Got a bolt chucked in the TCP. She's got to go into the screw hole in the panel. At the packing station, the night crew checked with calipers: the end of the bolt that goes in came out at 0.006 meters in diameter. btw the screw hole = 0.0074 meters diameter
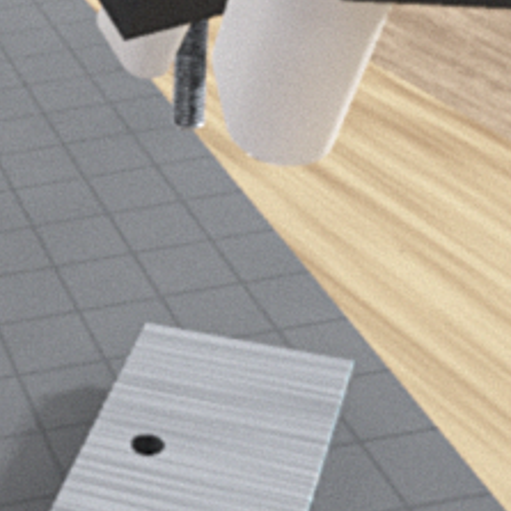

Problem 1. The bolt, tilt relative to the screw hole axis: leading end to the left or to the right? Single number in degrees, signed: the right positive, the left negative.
1.0
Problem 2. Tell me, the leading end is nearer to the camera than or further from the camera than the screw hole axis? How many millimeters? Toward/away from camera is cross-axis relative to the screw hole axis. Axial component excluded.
3.4 mm nearer
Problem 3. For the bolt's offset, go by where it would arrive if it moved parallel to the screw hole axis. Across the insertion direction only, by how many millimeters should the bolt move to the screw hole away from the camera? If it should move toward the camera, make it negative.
+3.4 mm
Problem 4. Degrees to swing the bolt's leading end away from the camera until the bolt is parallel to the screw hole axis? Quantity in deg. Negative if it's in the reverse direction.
3.0
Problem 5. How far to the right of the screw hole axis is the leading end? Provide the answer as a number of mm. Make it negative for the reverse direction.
4.7
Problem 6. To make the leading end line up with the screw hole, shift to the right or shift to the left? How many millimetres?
4.7 mm left
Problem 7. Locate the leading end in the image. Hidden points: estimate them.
(188, 123)
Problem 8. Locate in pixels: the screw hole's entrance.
(147, 444)
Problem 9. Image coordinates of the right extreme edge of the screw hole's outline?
(164, 445)
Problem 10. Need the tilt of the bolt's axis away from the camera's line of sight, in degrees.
65.3
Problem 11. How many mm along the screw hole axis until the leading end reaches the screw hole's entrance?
80.5 mm
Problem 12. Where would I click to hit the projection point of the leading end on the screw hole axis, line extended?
(162, 114)
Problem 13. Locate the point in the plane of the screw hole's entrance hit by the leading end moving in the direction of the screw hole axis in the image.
(169, 456)
